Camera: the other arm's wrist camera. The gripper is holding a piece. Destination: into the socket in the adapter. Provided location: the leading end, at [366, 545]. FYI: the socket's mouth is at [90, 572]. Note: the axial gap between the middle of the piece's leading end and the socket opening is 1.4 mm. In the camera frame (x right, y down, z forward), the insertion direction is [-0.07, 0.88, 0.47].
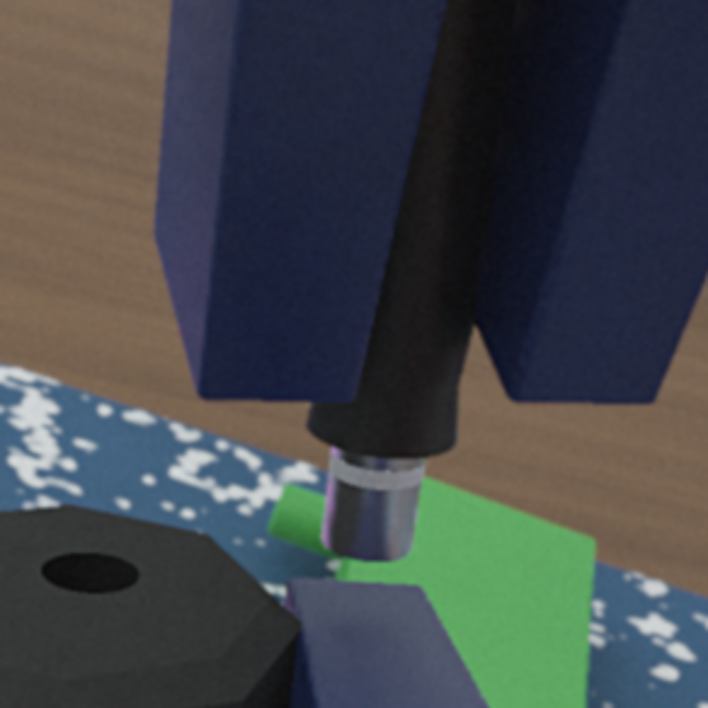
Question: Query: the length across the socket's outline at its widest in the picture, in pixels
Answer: 99 px
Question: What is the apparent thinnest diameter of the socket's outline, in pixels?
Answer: 41 px
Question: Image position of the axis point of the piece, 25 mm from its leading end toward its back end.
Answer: [415, 168]
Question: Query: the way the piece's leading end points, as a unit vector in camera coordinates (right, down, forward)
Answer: [-0.07, 0.88, 0.47]
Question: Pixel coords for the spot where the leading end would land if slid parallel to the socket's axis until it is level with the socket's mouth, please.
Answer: [364, 563]
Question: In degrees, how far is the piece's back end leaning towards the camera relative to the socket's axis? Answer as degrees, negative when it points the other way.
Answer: 0
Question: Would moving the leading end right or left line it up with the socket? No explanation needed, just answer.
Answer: left
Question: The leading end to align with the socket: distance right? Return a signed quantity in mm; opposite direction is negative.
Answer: -17.9
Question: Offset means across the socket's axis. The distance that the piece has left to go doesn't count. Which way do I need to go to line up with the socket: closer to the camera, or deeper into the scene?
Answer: Closer to the camera.
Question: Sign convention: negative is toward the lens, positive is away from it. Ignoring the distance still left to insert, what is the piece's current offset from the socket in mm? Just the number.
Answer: 5.3
